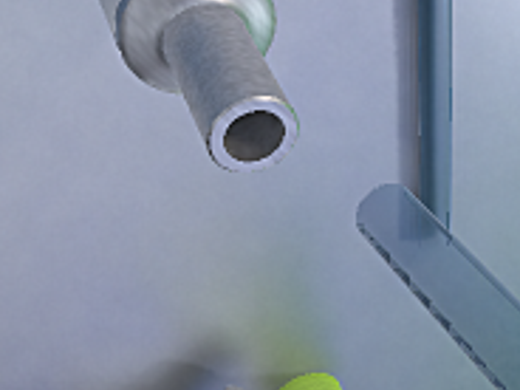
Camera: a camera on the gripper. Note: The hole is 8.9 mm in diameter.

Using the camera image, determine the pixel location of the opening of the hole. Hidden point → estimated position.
[254, 136]
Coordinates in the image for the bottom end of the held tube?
[385, 211]
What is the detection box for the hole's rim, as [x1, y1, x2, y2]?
[223, 110, 285, 162]
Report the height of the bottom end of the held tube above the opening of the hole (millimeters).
29
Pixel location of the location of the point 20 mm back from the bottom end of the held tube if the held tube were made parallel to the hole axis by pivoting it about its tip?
[444, 307]
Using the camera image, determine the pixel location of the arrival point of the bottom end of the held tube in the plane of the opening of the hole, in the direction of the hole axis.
[317, 101]
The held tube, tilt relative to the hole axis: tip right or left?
Left
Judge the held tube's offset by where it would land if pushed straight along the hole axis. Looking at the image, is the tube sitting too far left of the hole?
No
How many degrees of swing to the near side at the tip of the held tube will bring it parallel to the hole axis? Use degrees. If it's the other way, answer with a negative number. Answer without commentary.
+6
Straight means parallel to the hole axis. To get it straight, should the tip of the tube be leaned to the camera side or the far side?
Lean it 6° to the camera side.
